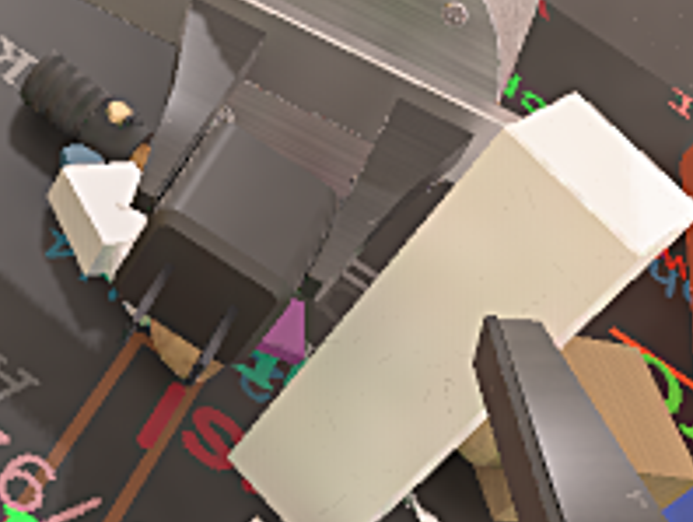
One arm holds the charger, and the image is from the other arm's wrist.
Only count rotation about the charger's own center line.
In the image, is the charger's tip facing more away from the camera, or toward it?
Toward
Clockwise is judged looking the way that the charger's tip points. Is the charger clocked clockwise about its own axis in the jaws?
No
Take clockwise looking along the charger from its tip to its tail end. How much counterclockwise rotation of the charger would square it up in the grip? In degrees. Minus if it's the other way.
+8
